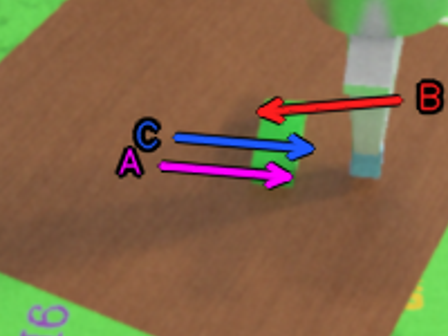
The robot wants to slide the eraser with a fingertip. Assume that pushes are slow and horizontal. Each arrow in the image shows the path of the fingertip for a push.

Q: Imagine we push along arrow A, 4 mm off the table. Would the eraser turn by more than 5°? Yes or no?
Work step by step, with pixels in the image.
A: The push goes from [162, 165] to [287, 176].
In the image, it goes mostly right.
The center of mass is at [279, 142].
The push's line passes below the center of mass.
Pushing right, below the center of mass, turns it counterclockwise.
Answer: Yes
